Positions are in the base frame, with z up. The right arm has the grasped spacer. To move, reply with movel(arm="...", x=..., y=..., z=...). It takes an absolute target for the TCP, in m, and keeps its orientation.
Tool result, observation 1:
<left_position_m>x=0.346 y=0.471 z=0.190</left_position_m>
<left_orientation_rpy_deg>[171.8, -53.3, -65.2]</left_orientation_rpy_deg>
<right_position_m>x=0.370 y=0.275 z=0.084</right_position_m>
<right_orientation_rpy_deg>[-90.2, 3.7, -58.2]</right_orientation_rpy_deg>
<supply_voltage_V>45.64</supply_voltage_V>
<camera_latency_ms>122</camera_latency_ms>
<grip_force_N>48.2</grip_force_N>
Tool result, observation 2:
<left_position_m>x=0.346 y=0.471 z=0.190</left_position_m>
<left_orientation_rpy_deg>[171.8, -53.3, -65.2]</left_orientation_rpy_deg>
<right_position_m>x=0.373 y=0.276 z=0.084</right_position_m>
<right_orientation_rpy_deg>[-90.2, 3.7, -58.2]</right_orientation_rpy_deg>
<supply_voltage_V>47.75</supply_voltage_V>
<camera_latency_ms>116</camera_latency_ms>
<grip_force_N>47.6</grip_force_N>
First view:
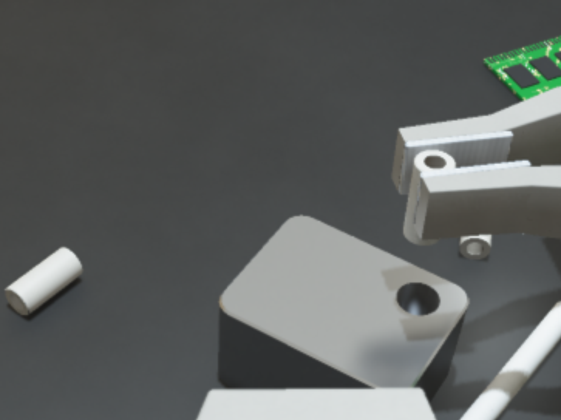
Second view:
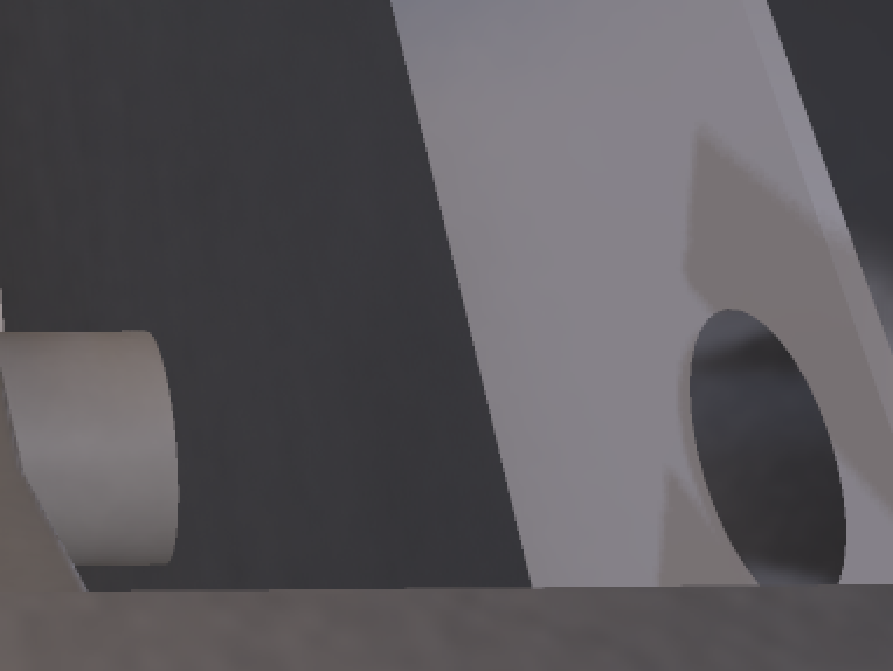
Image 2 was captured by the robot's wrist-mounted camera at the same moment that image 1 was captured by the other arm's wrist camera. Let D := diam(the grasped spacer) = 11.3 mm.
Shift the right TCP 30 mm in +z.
movel(arm="right", x=0.373, y=0.276, z=0.114)

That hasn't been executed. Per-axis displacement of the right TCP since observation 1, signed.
x=0.003 y=0.001 z=0.000

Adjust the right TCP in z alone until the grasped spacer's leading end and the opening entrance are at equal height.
movel(arm="right", x=0.373, y=0.276, z=0.055)
